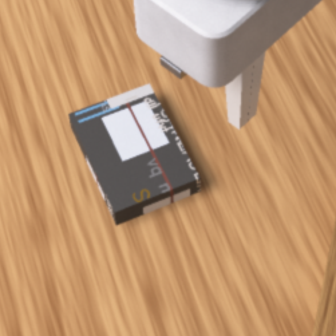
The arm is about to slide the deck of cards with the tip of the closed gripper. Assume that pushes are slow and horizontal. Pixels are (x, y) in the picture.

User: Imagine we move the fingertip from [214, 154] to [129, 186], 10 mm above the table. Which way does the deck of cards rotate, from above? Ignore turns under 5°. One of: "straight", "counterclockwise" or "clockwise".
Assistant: clockwise
